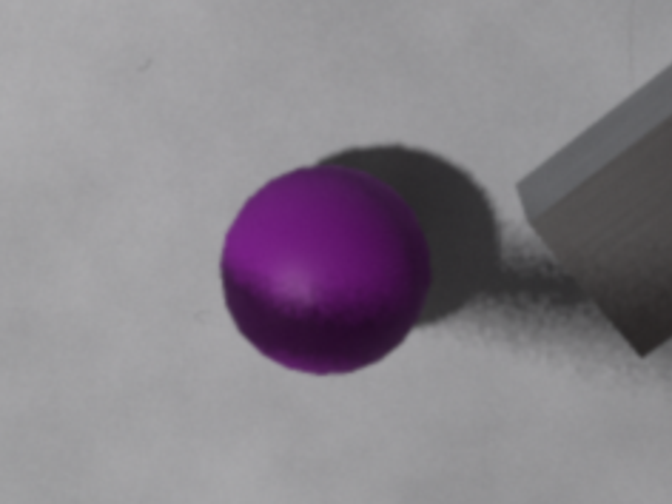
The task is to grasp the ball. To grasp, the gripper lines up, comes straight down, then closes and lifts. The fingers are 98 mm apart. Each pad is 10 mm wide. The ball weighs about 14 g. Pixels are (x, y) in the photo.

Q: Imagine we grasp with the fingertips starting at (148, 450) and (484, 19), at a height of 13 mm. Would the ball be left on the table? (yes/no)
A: no
